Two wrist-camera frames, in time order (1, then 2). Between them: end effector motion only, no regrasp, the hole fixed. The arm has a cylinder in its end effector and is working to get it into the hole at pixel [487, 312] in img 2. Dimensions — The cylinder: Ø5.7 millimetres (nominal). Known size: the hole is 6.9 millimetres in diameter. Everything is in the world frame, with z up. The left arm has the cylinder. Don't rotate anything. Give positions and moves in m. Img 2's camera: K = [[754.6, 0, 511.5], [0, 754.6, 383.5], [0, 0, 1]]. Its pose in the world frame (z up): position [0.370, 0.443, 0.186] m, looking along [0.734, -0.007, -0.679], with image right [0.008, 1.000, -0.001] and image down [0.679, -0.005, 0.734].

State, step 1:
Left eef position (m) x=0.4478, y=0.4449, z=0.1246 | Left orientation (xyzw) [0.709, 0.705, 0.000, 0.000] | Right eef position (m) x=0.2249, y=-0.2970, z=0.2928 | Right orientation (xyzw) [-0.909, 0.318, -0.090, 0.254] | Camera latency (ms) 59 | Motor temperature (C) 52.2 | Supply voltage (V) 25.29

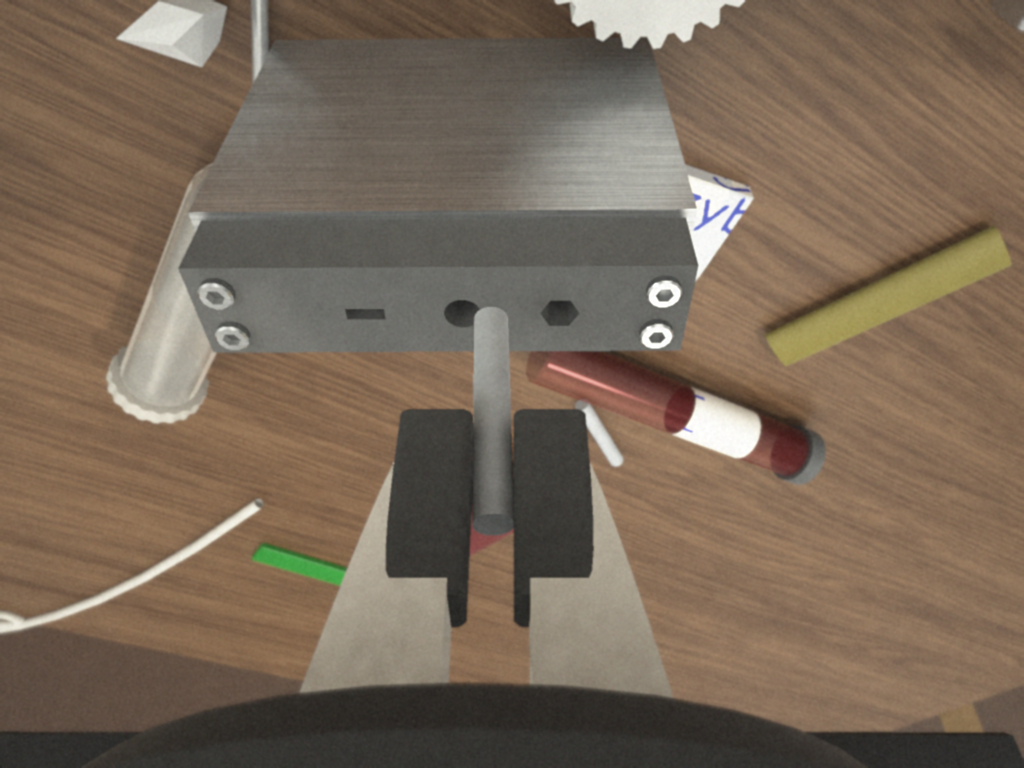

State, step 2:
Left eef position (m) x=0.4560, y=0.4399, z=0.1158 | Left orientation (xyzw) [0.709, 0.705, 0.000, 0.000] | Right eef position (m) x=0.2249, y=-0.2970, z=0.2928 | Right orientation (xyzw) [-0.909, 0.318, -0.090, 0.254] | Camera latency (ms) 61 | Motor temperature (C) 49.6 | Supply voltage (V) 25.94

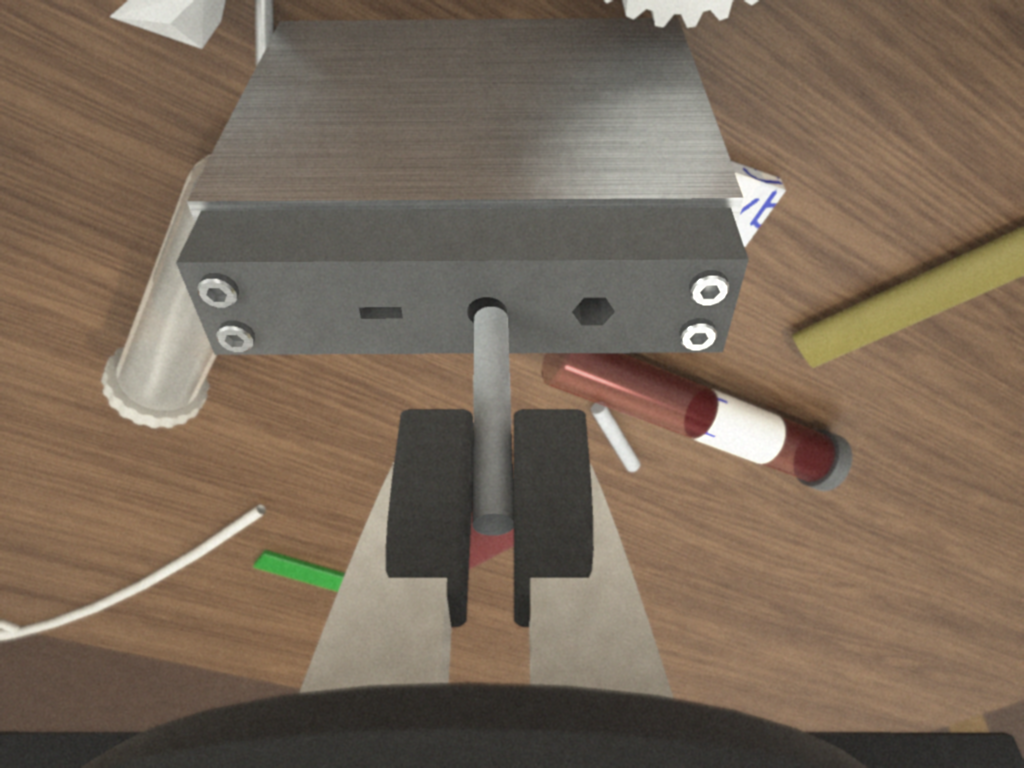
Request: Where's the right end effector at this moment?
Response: x=0.2249, y=-0.2970, z=0.2928
